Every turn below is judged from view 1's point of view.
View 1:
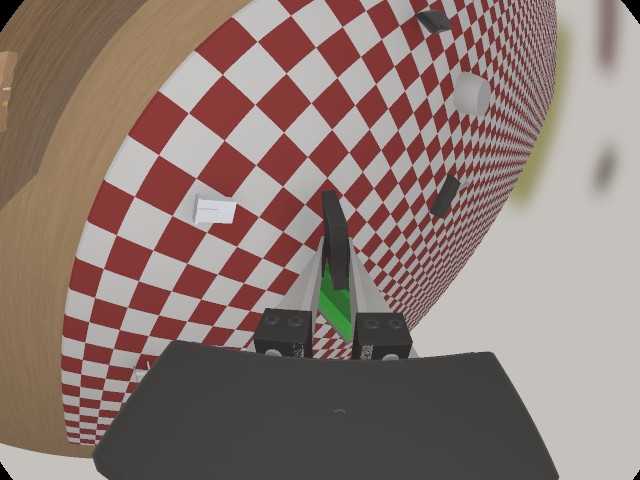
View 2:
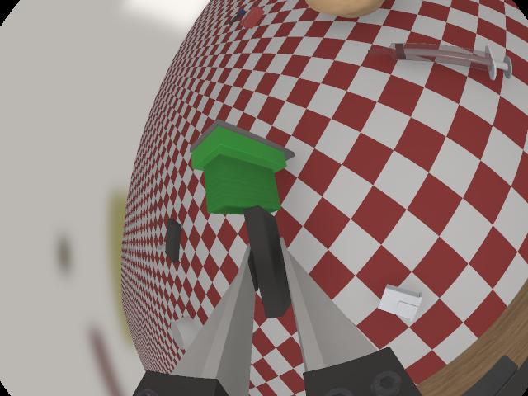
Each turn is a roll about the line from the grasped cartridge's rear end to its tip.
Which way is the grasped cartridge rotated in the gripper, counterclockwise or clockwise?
counterclockwise

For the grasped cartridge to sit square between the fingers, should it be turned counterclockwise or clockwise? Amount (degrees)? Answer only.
12° clockwise
